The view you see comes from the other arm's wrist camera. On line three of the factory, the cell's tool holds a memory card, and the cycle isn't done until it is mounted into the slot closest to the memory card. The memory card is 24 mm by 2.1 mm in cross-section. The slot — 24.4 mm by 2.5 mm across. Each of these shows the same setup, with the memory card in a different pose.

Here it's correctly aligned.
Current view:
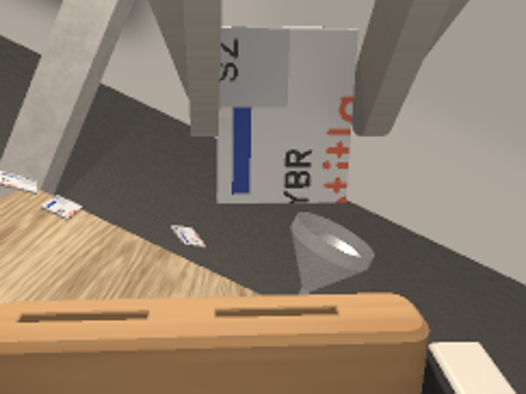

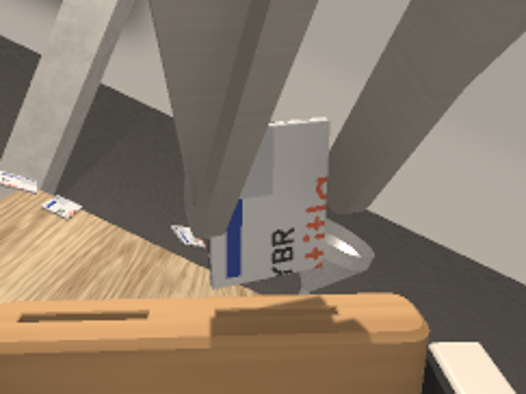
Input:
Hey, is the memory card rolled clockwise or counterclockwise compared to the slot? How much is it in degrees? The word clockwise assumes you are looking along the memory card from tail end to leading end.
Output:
17° counterclockwise
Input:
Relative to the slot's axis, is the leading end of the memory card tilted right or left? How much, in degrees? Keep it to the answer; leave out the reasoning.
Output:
1° right
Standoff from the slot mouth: 6 mm

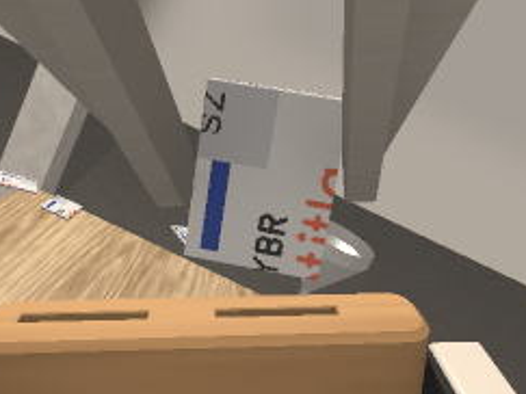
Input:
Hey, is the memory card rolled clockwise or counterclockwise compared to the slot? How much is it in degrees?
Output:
11° clockwise
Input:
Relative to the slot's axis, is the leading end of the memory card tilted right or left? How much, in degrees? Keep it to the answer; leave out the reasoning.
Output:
7° left
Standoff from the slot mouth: 14 mm
